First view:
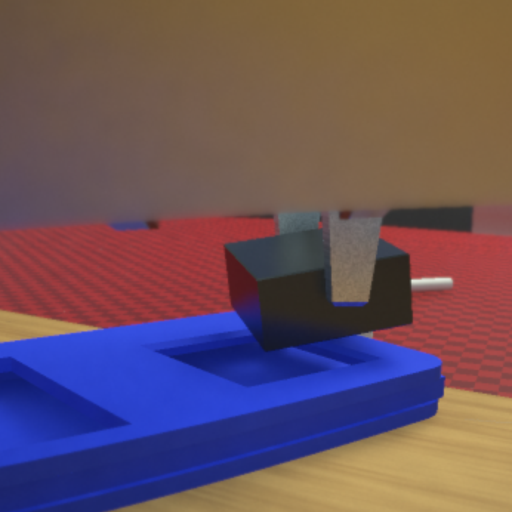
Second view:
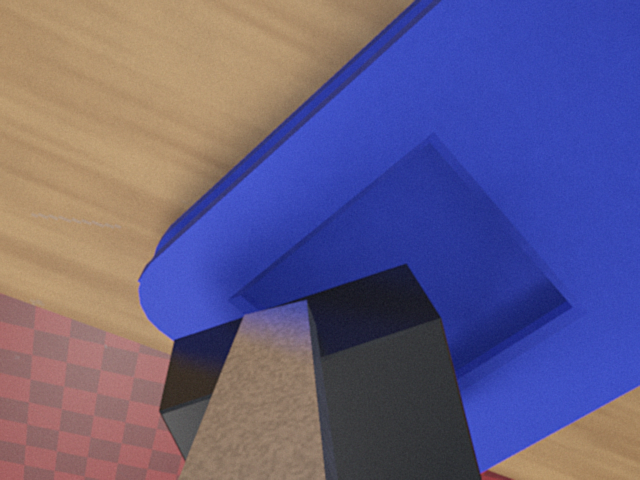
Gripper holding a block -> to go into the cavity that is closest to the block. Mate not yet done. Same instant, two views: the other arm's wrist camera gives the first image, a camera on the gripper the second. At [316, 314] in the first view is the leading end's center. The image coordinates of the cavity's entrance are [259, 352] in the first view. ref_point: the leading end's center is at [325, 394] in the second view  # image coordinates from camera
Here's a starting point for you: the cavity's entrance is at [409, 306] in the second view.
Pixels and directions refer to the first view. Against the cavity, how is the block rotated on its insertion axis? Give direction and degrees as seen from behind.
Clockwise 26°
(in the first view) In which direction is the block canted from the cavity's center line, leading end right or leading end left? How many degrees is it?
7° right
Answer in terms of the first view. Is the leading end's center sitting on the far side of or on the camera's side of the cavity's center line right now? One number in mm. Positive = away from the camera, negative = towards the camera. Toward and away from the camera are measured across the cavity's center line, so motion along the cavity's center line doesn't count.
17.2
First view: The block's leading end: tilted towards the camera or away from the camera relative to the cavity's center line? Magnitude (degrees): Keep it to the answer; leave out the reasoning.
8° away
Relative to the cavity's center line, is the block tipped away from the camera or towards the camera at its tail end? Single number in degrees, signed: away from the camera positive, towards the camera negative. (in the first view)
-8
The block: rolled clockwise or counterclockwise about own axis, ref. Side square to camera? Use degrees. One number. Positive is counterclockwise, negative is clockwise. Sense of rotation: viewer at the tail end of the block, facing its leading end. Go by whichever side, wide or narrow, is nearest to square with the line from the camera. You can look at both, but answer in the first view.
16
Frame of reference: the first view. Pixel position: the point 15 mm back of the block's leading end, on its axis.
[313, 273]
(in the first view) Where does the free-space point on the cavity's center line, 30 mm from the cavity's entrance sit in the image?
[262, 262]
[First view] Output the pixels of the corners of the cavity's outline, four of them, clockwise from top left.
[147, 345], [268, 327], [374, 357], [248, 384]
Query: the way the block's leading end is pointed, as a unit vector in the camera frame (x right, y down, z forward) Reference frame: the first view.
[0.13, 0.94, 0.31]
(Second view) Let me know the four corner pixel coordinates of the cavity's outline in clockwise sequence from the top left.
[239, 300], [431, 145], [576, 312], [392, 427]
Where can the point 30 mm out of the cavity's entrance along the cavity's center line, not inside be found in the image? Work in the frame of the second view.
[430, 405]
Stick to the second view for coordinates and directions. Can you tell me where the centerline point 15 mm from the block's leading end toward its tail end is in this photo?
[334, 440]
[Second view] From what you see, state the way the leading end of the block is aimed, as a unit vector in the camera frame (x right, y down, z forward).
[-0.13, -0.36, 0.92]
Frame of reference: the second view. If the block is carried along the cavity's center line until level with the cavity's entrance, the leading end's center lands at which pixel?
[324, 364]
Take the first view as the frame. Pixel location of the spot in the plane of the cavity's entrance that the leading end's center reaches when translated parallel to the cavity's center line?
[315, 342]
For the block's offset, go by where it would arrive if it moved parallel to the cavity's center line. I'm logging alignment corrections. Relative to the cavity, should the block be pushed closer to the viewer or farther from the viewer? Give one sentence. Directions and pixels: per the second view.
It should be pushed closer to the viewer.
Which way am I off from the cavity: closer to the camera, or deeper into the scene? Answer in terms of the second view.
Deeper into the scene.
